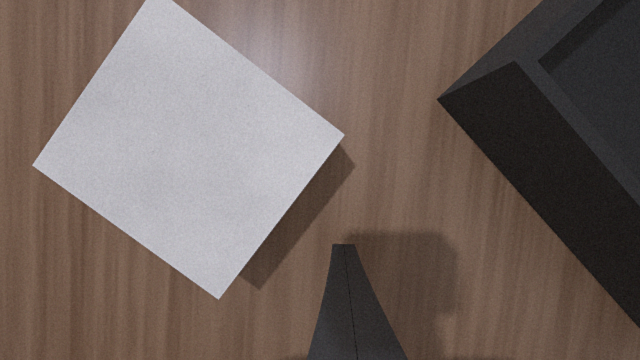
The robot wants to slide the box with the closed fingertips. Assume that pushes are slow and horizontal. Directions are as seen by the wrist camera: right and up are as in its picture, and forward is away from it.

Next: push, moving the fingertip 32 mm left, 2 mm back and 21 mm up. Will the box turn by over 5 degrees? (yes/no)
no

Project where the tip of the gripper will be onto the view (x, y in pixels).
(262, 197)

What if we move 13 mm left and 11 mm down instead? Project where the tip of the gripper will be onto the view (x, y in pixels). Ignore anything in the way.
(309, 278)
